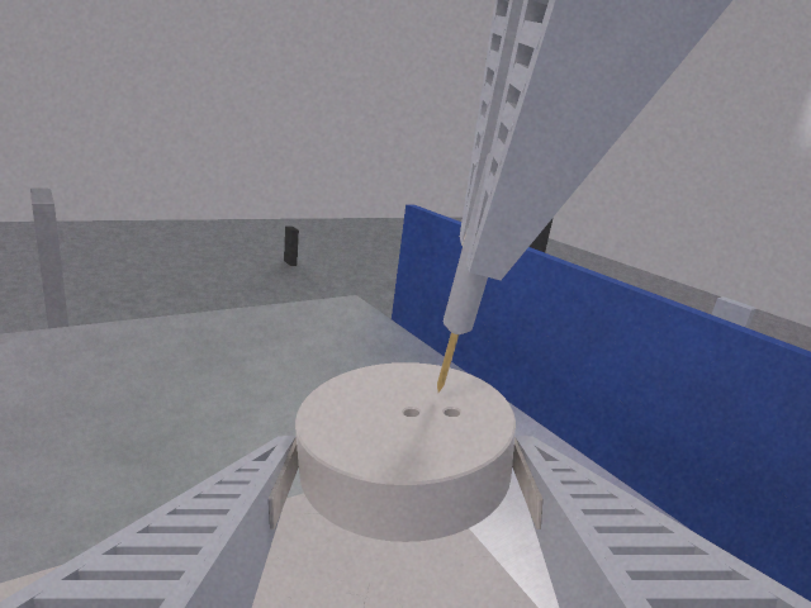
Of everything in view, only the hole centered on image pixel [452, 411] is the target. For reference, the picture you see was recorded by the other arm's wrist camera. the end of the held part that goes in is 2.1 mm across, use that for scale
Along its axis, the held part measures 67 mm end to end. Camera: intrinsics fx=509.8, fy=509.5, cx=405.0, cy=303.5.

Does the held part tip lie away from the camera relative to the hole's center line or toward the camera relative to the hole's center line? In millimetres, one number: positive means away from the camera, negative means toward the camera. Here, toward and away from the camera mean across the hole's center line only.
6

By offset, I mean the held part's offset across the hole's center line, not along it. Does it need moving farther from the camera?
No.

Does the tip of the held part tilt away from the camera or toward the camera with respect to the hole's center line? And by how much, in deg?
away, 10 degrees

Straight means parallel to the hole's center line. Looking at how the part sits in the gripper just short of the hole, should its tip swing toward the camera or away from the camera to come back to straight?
Its tip should swing 10° toward the camera.
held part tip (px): (438, 392)
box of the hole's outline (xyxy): [444, 407, 460, 416]
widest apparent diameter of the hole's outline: 16 px
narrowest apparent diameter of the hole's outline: 9 px
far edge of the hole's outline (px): (452, 407)
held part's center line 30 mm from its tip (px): (464, 300)
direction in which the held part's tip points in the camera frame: [-0.18, 0.84, 0.50]
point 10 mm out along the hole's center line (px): (453, 378)
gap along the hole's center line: 2 mm
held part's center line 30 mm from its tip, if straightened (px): (440, 289)
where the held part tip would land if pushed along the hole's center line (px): (438, 398)
